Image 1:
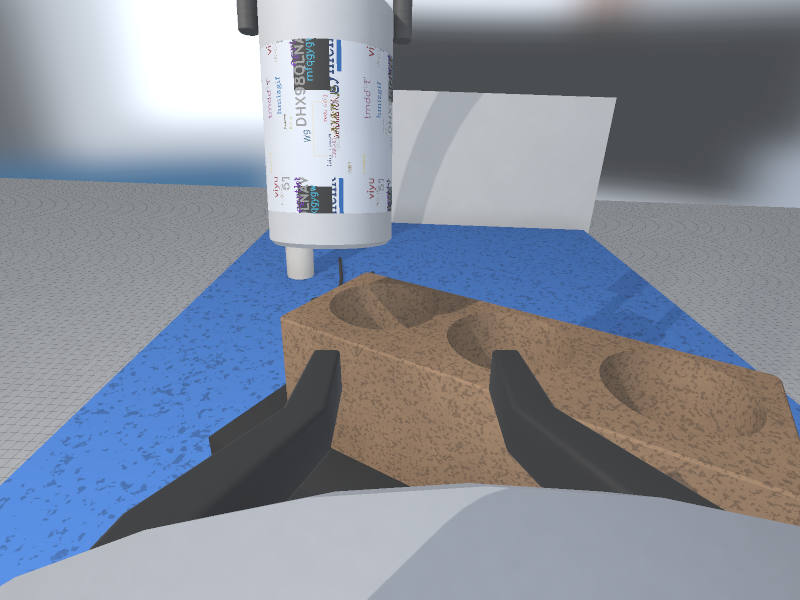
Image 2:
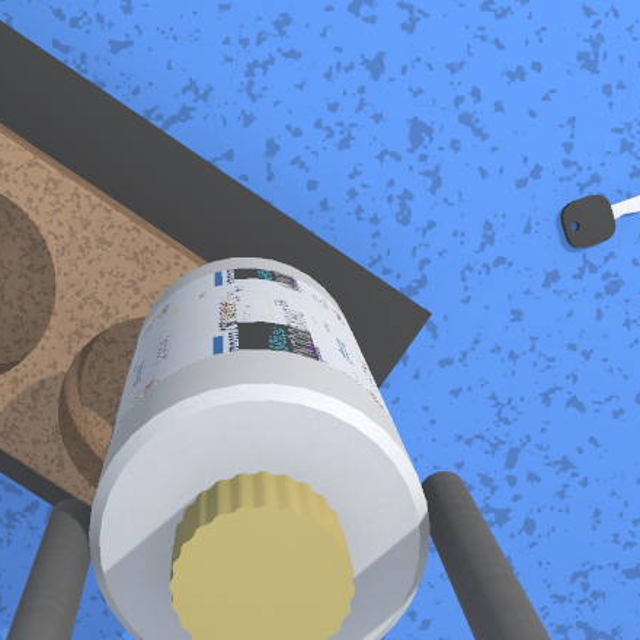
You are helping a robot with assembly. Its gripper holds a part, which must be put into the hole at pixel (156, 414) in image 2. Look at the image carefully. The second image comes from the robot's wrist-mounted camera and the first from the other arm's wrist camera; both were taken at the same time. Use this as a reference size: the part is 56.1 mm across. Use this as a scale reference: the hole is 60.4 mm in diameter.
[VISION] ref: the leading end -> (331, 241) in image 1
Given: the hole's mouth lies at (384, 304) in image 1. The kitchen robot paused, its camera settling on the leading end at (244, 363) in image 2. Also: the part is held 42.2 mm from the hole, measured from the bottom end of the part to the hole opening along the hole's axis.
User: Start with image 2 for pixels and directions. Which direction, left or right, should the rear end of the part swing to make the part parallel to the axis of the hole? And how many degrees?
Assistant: 0.5° left
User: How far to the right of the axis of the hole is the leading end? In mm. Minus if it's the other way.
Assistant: 26
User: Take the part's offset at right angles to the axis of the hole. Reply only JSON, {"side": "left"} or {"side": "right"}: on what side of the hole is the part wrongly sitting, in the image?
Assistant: {"side": "right"}
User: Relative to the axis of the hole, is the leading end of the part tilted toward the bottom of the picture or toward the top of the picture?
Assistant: up
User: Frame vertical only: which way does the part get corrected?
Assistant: Toward the bottom
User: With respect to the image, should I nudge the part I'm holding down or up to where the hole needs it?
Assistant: down
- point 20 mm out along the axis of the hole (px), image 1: (385, 270)
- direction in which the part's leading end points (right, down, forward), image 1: [-0.01, 0.97, 0.24]
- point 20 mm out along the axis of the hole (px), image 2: (151, 427)
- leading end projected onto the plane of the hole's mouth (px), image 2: (241, 345)
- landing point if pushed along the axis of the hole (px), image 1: (334, 321)
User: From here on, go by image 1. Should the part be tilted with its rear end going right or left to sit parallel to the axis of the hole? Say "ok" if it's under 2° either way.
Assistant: ok
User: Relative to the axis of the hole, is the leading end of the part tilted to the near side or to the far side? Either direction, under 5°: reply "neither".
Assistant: near side
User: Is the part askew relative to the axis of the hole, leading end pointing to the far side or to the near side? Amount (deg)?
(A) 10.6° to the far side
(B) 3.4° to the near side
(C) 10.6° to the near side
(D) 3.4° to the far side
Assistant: C
